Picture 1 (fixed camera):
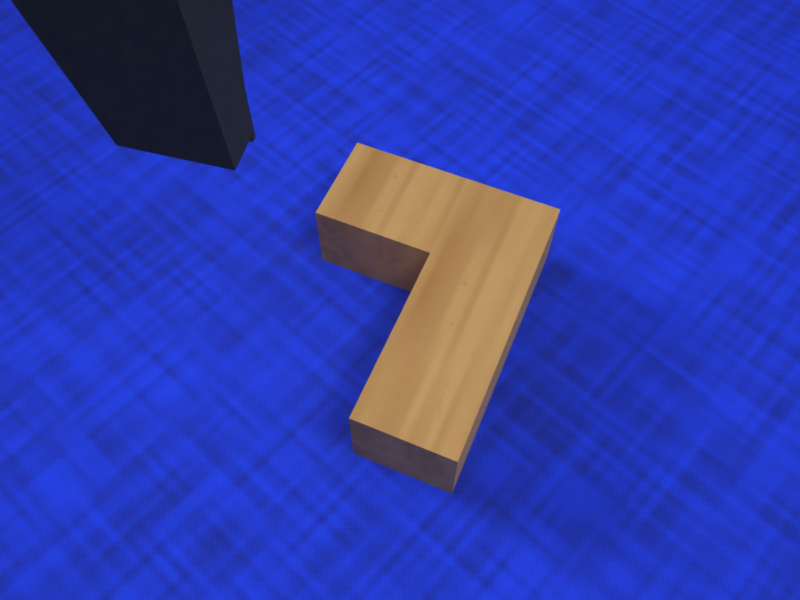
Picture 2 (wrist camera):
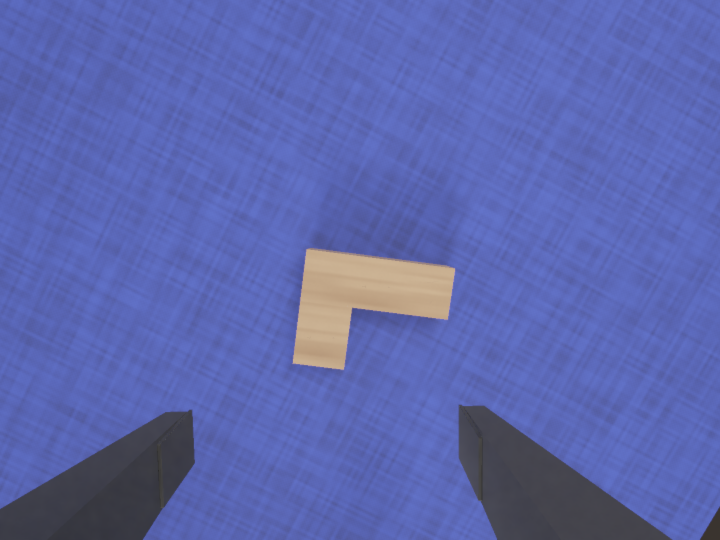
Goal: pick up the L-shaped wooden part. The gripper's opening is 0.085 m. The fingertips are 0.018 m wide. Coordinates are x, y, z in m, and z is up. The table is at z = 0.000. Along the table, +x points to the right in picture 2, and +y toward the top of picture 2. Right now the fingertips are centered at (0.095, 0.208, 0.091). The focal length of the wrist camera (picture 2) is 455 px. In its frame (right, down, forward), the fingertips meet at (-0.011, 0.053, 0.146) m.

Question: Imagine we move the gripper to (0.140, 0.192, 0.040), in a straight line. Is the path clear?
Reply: Yes
